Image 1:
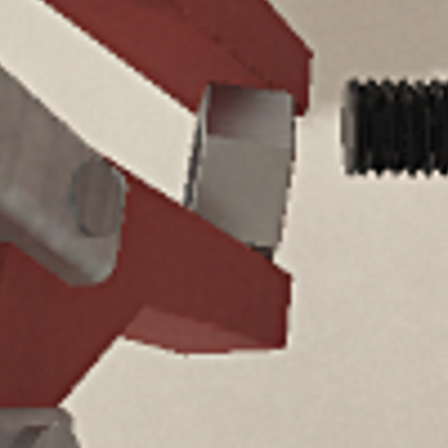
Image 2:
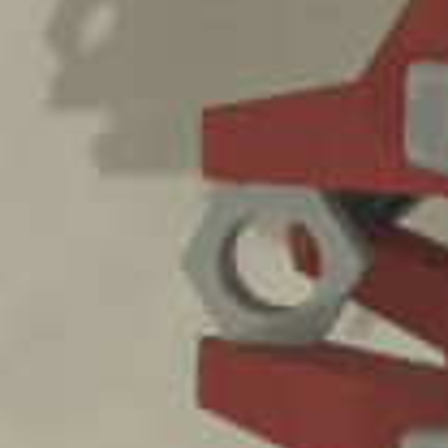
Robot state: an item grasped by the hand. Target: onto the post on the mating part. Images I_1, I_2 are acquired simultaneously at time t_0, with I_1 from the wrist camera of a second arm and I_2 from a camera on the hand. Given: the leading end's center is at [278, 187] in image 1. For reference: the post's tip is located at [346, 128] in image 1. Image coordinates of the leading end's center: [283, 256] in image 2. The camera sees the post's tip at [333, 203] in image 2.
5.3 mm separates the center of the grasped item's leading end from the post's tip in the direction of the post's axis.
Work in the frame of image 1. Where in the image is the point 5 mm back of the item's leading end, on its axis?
[215, 178]

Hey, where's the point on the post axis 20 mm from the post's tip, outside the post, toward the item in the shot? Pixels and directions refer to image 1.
[87, 129]

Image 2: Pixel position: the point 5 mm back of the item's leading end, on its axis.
[272, 261]

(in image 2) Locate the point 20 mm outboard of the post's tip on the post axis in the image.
[263, 249]

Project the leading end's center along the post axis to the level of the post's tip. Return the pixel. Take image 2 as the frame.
[300, 243]

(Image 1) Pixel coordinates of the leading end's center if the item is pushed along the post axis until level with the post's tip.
[345, 187]

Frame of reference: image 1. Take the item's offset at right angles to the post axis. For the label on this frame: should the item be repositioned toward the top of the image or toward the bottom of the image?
Top

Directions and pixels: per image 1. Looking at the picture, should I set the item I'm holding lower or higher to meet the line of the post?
higher

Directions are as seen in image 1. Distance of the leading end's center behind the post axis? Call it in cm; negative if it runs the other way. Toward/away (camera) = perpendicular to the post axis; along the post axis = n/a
0.1

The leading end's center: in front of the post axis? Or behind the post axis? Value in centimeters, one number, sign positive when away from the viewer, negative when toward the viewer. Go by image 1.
0.1

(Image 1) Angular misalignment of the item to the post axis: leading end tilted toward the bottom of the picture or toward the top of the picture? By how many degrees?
Down, 9 degrees

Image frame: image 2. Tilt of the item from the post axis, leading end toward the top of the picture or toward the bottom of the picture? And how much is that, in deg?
Down, 7 degrees

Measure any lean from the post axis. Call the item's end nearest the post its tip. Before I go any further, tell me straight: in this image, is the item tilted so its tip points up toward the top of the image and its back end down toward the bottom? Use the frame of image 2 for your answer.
No

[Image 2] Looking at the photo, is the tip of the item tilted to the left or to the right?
To the left.

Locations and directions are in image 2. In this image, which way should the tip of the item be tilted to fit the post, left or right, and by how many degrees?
Right, 6 degrees
